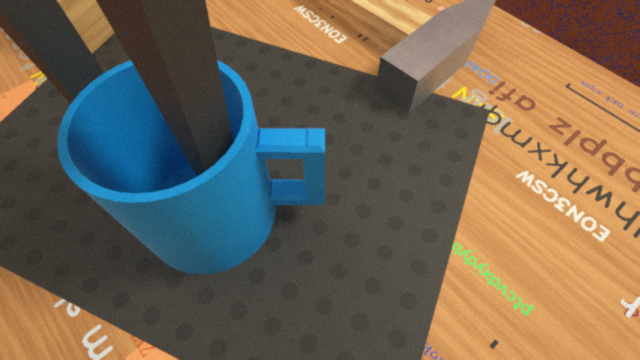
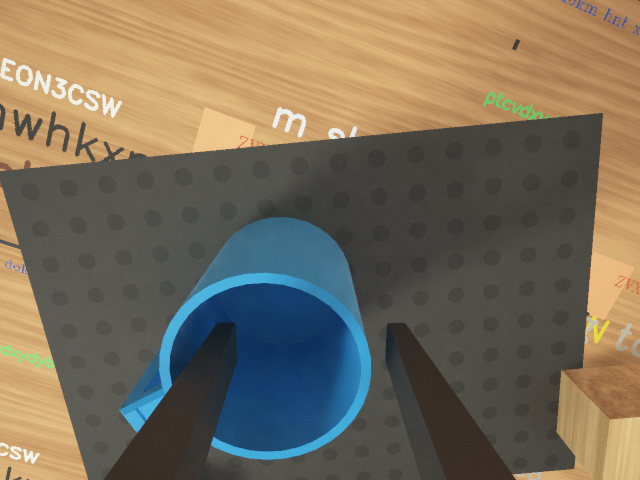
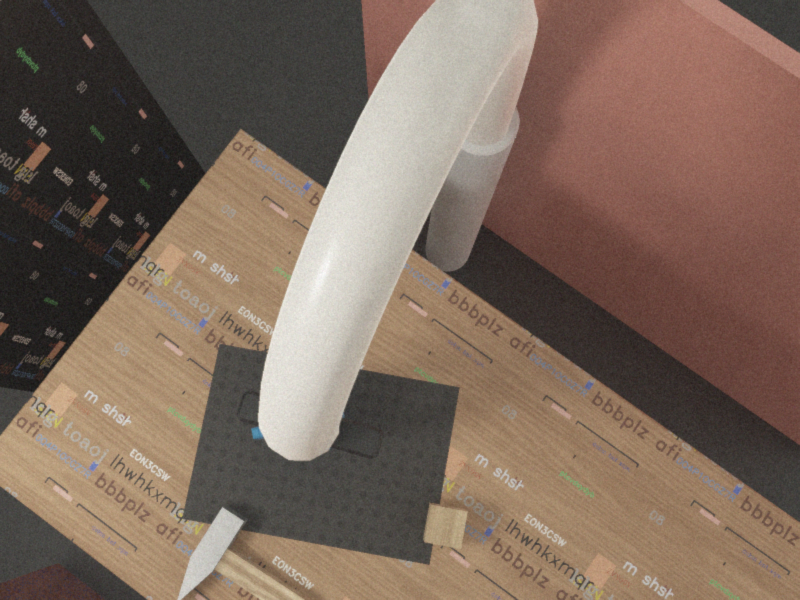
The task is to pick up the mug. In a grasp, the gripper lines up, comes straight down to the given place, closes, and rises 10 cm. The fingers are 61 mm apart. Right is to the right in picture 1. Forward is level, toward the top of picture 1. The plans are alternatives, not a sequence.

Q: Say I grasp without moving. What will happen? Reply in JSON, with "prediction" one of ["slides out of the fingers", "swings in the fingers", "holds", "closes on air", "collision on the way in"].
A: {"prediction": "holds"}

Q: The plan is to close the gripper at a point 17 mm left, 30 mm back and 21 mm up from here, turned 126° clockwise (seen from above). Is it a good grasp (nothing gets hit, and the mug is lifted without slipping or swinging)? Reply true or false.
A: true

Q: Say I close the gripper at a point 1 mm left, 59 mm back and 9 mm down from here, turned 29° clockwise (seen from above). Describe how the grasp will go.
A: A finger hits the mug on the way in.
